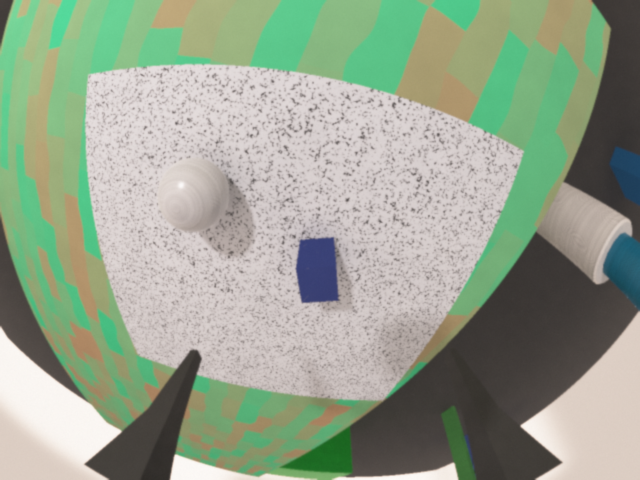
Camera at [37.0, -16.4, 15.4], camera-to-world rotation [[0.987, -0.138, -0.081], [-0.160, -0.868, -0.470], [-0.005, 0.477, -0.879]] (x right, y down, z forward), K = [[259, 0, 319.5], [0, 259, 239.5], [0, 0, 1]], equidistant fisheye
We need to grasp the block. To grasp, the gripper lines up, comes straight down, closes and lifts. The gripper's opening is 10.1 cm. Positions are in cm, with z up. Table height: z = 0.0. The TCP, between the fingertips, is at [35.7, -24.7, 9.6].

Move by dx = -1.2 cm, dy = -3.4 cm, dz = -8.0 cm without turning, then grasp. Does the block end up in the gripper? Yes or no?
No
